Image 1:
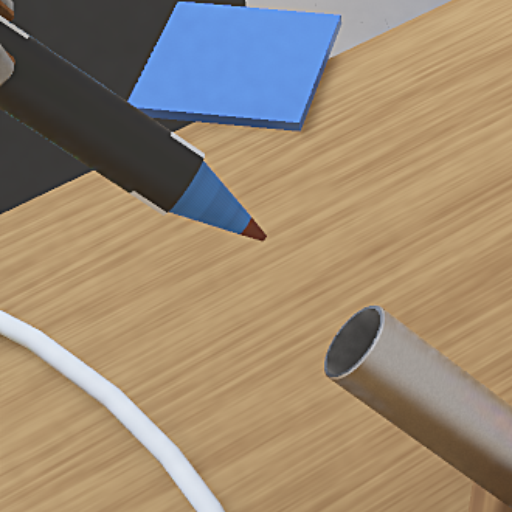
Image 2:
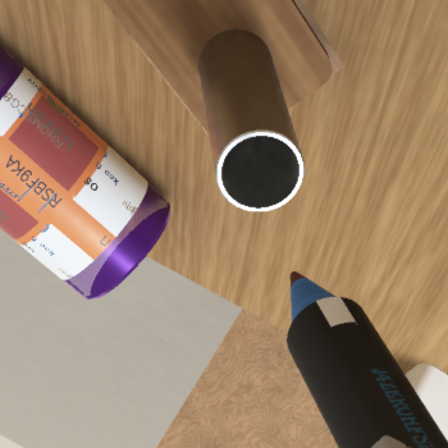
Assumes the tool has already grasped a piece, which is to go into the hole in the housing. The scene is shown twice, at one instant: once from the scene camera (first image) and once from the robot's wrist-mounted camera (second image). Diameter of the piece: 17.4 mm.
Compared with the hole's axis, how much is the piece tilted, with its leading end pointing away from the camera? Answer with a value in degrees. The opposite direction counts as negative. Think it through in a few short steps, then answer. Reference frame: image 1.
If it were straight, the piece would be seen about 69° from end-on
It's seen about 78° from end-on
Its tail end leans 78 - 69 = 9° away from the camera, so its leading end points toward the camera
=> -9
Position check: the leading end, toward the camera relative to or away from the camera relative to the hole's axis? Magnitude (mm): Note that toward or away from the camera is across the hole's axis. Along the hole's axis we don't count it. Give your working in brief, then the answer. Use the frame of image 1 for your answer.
Image 1: leading end at [264, 238], hole at [353, 341]
Image 2: leading end at [293, 274], hole at [260, 173]
Let g be the gap along the axis, d the offset away from image 1's camera, and s the offset downward in image 1
s ≈ -7.2 mm
In image 1 it looks 31.4 mm out along the axis: 0.9 g + 0.43 d = 31.4
In image 2 it looks 2.1 mm across the axis (right is positive): 0.91 d + 0.41 s = 2.1
Solving: g = 32.2 mm, d = 5.6 mm
=> Away, 5.6 mm
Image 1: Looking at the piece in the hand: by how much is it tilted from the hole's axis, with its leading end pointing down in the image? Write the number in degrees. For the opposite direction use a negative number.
-3
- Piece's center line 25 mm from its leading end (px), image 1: [176, 179]
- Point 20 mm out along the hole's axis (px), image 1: [291, 296]
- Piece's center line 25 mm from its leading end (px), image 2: [330, 338]
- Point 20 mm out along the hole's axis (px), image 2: [270, 215]
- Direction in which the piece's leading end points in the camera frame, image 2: [-0.30, -0.63, 0.72]
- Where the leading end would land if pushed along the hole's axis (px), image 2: [276, 202]
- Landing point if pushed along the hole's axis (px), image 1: [362, 312]
